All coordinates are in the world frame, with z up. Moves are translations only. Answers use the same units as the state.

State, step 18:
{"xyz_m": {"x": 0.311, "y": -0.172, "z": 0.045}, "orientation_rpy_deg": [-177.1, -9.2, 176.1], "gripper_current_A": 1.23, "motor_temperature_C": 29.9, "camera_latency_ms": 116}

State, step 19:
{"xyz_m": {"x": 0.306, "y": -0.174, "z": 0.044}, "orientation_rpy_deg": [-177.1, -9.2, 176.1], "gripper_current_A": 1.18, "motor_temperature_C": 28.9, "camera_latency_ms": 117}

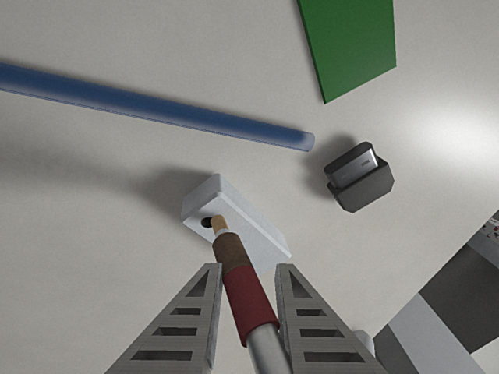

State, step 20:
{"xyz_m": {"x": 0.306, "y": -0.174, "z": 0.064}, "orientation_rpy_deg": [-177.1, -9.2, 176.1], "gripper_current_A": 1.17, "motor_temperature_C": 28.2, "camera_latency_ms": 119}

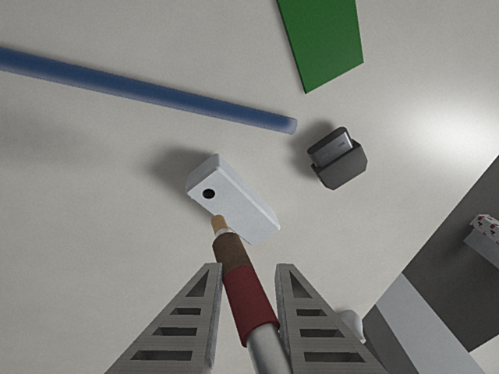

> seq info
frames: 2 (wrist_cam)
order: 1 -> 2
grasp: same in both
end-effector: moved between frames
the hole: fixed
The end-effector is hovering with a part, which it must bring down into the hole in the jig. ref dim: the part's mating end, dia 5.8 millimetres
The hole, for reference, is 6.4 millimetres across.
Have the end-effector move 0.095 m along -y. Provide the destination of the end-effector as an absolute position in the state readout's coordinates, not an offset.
{"x": 0.306, "y": -0.269, "z": 0.064}
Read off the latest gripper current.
1.17 A
